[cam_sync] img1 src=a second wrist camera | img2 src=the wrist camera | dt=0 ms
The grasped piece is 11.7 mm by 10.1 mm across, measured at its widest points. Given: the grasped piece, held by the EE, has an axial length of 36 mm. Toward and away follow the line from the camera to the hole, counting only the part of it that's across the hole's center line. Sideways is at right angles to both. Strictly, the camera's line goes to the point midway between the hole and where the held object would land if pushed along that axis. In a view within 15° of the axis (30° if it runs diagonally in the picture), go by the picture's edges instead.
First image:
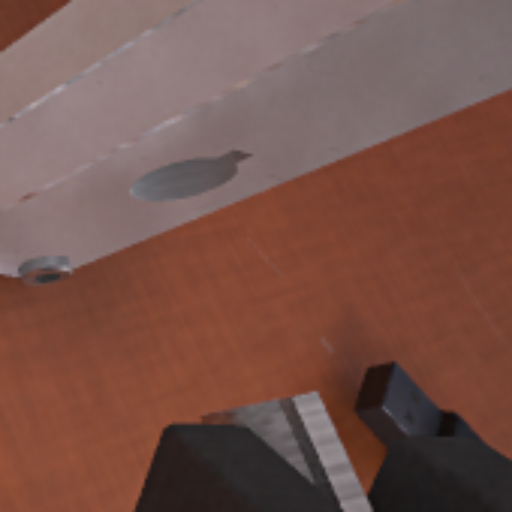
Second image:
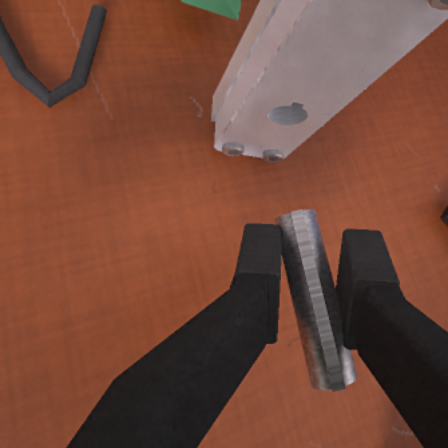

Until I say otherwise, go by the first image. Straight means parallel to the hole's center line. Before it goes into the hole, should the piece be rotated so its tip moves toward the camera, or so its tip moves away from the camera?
It should be rotated so its tip moves away from the camera.
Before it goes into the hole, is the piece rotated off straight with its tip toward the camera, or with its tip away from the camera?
It's rotated with its tip toward the camera.
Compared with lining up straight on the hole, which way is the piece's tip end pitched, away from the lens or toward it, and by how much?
Toward the lens, 12.4°
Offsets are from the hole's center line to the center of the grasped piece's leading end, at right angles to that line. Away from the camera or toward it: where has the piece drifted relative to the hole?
Away from it
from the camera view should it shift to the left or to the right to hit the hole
to the left
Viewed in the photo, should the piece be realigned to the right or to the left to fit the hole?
Left
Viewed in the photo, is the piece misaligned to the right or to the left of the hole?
Right
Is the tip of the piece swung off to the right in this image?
No.
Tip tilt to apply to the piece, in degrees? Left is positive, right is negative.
-6.9°
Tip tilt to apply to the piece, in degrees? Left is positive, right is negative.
-6.9°
